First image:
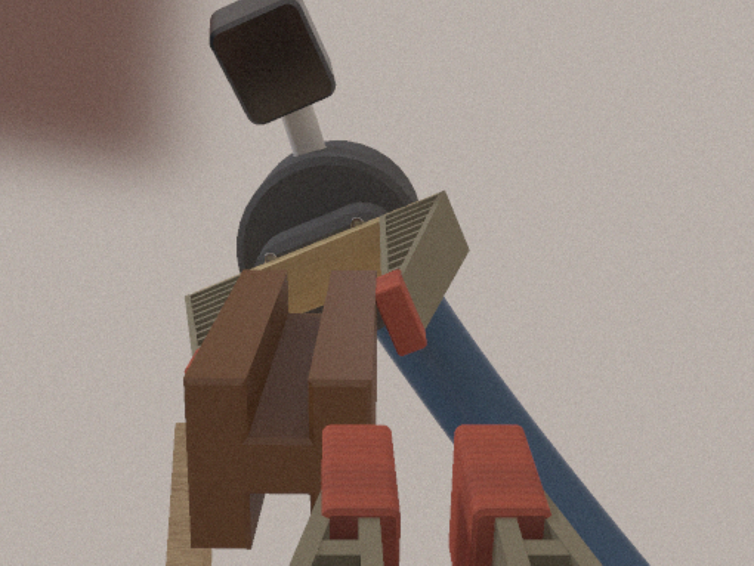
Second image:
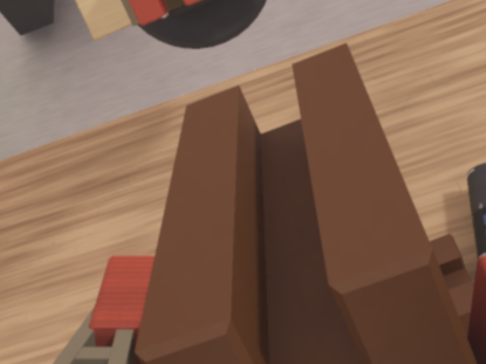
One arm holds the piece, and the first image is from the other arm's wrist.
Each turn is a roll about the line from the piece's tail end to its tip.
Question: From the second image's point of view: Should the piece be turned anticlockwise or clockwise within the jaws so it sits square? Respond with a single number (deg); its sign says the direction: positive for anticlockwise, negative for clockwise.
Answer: -22.7
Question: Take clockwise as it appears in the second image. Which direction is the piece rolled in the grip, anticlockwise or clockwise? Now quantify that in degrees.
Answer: anticlockwise, 22.7 degrees
